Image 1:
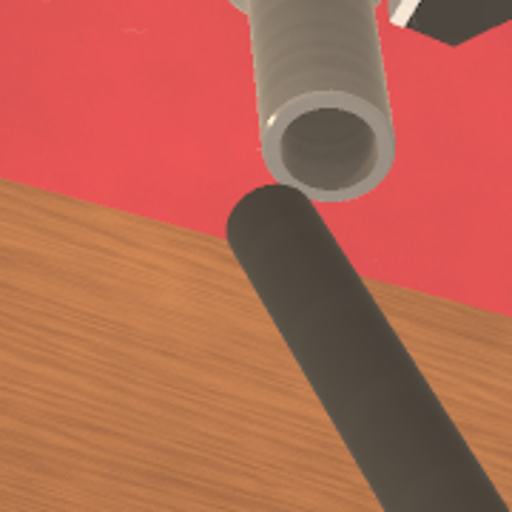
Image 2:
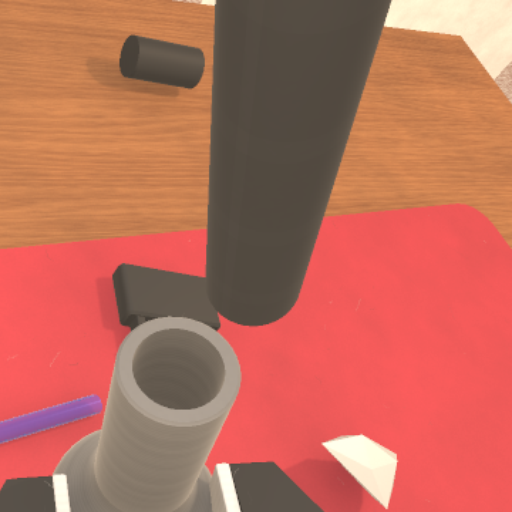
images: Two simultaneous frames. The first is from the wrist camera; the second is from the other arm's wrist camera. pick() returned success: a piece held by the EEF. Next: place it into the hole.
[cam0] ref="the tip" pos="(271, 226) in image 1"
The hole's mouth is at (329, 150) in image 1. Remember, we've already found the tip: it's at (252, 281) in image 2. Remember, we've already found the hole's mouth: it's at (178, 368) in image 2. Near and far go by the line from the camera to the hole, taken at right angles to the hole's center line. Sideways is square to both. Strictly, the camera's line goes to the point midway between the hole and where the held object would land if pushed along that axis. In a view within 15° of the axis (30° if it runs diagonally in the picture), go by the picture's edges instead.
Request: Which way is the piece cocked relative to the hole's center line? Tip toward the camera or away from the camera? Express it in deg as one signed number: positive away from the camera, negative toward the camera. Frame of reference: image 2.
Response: 16
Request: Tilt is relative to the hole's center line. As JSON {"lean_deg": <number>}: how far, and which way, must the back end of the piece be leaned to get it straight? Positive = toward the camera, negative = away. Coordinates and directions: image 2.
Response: {"lean_deg": -16}
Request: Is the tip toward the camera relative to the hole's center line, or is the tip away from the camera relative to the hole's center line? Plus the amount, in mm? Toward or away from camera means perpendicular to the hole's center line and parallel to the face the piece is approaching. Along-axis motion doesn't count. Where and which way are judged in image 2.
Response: away, 5.9 mm
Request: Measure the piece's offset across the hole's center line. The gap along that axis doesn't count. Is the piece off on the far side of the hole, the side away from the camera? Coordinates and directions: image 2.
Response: Yes
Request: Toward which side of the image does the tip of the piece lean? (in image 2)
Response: Right
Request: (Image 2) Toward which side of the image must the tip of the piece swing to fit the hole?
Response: Left
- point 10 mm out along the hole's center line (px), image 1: (336, 206)
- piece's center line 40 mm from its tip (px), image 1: (407, 447)
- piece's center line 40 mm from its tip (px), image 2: (291, 57)
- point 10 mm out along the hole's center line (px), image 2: (193, 323)
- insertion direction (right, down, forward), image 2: [-0.06, 0.47, 0.88]
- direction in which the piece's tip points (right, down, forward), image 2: [0.13, 0.26, 0.96]
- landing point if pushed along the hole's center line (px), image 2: (227, 342)
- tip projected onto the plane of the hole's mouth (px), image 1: (264, 151)
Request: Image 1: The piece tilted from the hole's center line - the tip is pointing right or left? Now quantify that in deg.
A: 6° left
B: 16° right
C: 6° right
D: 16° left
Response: D
